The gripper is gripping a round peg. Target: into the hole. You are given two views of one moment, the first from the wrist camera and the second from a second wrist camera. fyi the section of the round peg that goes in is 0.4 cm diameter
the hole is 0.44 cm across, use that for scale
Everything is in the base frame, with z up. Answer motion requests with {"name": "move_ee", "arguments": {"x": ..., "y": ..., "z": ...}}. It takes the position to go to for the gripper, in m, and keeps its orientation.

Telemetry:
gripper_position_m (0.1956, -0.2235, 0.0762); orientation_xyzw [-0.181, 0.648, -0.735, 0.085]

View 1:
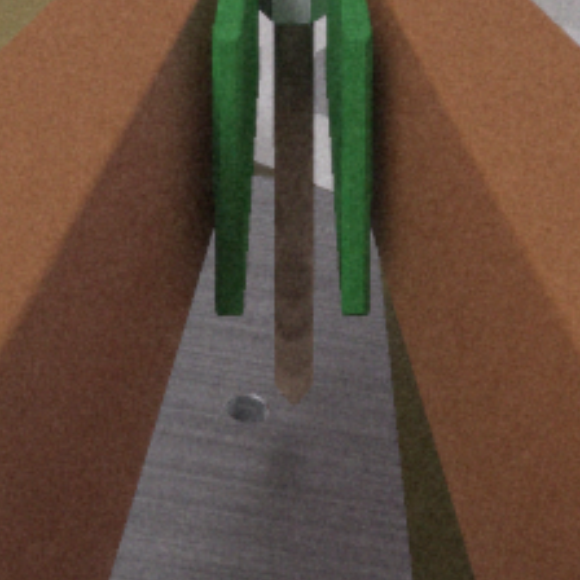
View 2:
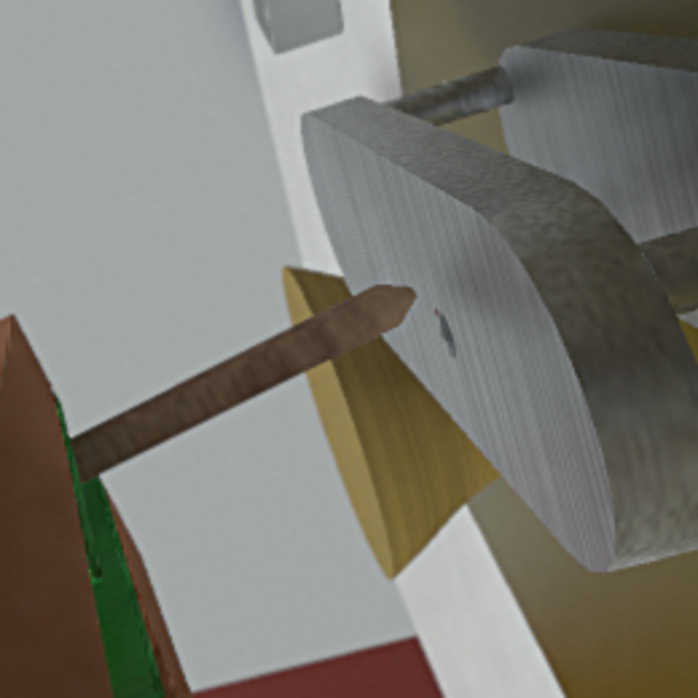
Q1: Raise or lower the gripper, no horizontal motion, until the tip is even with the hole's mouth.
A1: {"name": "move_ee", "arguments": {"x": 0.1956, "y": -0.2235, "z": 0.0744}}
